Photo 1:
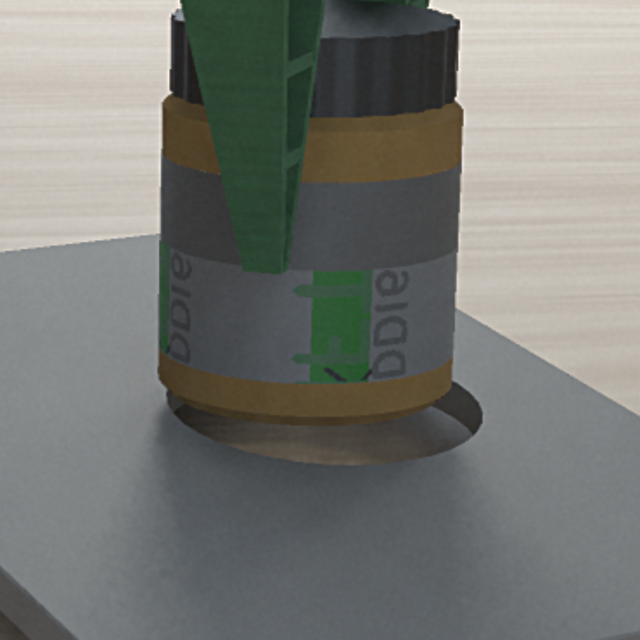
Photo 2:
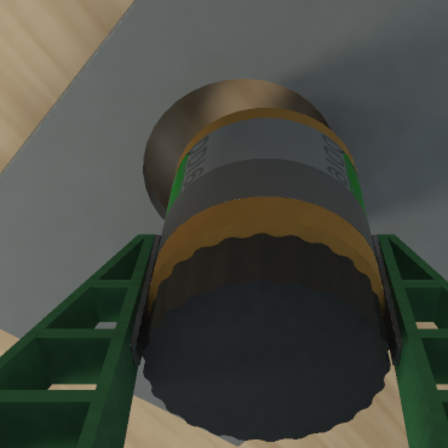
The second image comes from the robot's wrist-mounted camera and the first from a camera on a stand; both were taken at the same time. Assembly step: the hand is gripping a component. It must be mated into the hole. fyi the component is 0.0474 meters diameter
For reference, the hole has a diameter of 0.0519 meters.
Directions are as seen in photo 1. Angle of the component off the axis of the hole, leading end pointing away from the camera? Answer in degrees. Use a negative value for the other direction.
-5.9
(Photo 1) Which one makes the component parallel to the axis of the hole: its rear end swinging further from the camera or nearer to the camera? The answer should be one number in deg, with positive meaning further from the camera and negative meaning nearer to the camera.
-5.9
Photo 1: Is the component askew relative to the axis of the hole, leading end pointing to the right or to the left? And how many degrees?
2.4° right
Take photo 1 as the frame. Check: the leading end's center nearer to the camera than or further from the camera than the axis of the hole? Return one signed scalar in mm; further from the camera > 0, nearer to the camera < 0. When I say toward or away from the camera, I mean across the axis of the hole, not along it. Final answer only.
-5.4
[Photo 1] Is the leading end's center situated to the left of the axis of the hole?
yes
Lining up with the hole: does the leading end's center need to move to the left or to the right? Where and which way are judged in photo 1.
right
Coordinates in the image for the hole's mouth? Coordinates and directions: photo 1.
[324, 403]
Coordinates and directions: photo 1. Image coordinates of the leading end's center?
[304, 388]
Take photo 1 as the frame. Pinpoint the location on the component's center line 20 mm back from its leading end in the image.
[307, 268]
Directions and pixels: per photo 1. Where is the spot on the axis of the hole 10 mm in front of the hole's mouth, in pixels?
[328, 345]
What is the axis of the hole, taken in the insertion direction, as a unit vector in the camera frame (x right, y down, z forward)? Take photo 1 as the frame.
[-0.05, 0.93, 0.36]
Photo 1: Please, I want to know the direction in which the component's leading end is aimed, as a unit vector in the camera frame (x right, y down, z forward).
[-0.02, 0.97, 0.26]
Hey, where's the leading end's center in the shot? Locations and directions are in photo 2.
[266, 186]
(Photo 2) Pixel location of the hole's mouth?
[242, 172]
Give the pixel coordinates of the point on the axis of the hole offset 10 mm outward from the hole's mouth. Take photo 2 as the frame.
[244, 192]
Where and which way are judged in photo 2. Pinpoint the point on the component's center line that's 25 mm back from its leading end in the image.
[266, 247]
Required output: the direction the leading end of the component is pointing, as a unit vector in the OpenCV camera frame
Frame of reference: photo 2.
[0.00, -0.60, 0.80]
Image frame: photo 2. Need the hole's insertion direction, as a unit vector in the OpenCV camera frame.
[-0.09, -0.54, 0.83]
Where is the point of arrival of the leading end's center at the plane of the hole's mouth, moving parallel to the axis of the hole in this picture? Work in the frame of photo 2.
[264, 178]
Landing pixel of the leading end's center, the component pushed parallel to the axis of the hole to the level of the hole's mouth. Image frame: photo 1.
[302, 413]
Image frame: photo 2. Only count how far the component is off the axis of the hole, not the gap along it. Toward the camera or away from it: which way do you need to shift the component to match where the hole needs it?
Toward
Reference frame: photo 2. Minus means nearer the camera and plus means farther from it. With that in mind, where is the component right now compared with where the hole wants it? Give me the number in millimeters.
+2.6 mm
